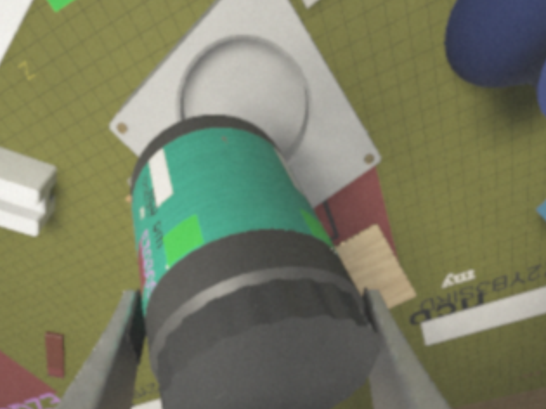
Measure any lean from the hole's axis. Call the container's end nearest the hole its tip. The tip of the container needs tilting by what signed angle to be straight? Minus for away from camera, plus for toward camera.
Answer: -5.3°
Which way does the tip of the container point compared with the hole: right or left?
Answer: Left
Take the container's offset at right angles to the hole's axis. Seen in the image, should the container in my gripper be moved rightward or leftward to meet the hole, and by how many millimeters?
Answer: Rightward, 12.3 mm
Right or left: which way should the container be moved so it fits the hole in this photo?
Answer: right
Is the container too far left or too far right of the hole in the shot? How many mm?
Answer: Left, 12.3 mm
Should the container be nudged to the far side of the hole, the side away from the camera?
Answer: No
